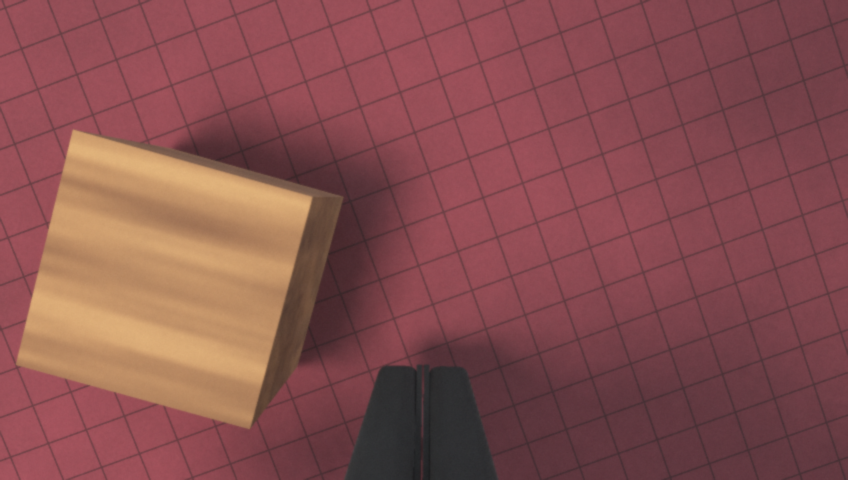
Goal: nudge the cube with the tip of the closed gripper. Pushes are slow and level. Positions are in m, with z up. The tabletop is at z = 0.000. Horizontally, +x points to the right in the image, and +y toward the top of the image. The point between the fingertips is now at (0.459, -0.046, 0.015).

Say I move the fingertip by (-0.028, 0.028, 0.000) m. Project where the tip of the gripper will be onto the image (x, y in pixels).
(269, 223)

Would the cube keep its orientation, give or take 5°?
No.

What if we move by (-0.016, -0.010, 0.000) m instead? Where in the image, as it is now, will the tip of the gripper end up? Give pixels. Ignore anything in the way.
(336, 431)
